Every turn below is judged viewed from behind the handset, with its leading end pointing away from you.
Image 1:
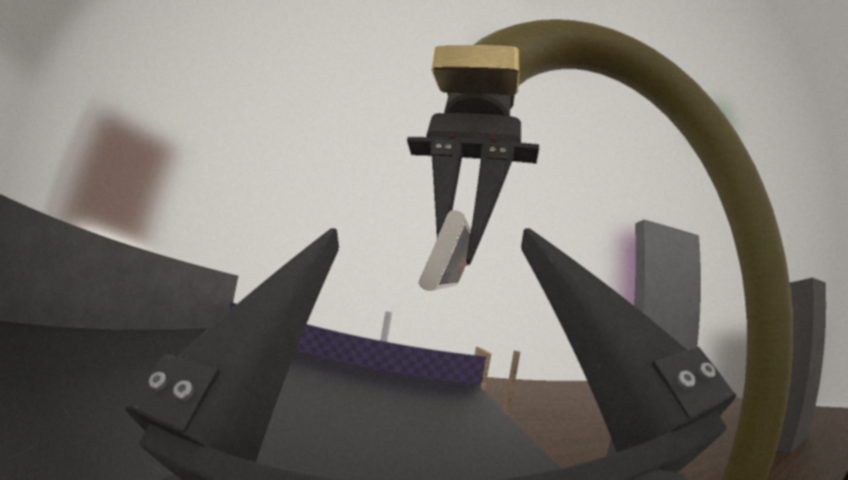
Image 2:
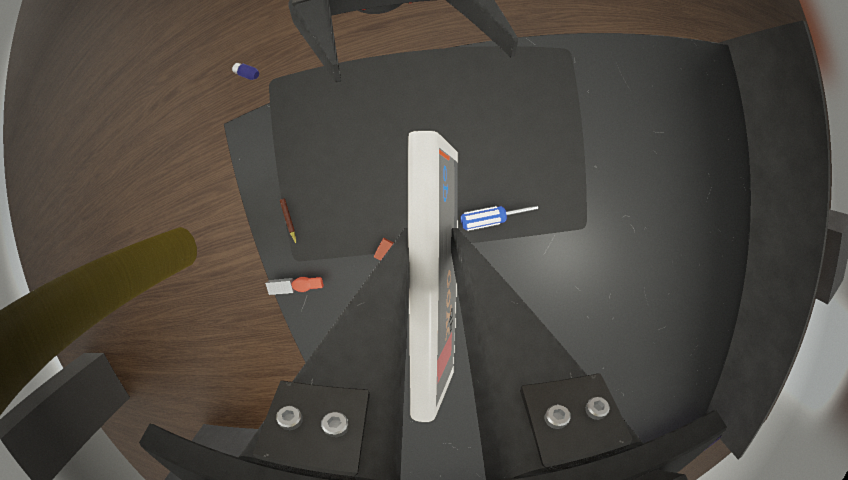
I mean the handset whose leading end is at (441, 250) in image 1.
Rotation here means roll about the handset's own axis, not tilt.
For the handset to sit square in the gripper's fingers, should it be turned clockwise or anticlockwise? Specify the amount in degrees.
17° clockwise
